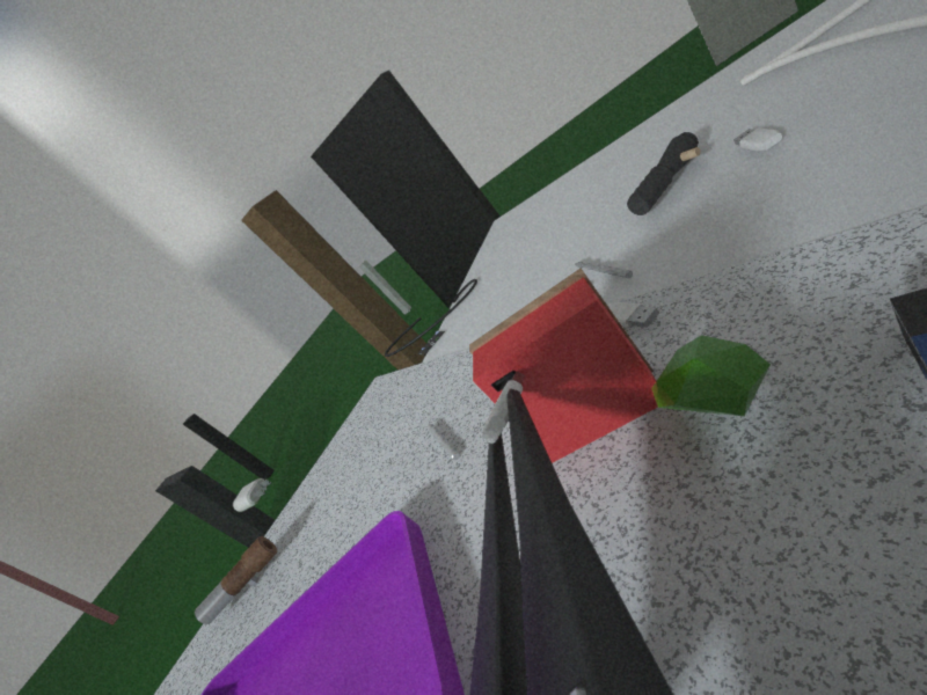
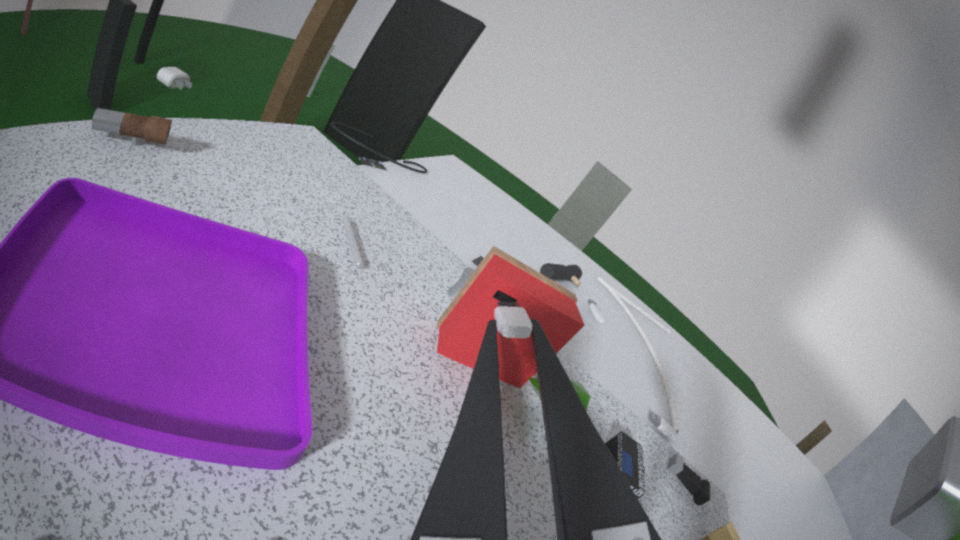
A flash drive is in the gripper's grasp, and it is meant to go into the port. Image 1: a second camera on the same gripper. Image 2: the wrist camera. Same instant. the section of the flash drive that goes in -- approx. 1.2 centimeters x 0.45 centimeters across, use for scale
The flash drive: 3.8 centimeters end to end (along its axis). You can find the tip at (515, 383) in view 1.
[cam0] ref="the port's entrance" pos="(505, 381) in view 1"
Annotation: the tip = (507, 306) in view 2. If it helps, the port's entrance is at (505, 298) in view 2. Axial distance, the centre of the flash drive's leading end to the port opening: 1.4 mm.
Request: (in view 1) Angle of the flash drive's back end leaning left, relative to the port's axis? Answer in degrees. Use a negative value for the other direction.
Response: 16
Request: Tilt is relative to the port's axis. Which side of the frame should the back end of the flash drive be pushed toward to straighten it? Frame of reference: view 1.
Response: Right
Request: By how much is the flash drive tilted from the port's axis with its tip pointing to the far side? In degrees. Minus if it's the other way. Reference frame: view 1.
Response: 10
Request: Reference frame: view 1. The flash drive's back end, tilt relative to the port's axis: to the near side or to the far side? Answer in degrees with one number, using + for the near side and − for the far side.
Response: 10
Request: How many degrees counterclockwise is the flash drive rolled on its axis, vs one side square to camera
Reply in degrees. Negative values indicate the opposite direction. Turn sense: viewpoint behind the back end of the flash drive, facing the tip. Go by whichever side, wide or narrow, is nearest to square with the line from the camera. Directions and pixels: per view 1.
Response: -4
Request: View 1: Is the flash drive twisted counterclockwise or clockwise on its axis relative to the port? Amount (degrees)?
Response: Counterclockwise, 29 deg
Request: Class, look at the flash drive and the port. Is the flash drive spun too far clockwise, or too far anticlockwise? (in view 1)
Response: anticlockwise
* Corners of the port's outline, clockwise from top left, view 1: (491, 384), (513, 370), (520, 377), (497, 391)
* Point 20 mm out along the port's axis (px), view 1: (508, 409)
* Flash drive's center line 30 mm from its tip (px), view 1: (499, 417)
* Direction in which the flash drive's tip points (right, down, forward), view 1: [0.31, -0.38, 0.87]
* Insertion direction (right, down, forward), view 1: [0.02, -0.51, 0.86]
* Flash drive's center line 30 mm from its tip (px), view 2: (514, 325)
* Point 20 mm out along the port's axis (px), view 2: (508, 321)
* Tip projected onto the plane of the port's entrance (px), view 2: (507, 304)
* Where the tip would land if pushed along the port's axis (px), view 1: (515, 381)
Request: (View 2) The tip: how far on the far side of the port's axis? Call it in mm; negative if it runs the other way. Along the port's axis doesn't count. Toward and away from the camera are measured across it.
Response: 4.1
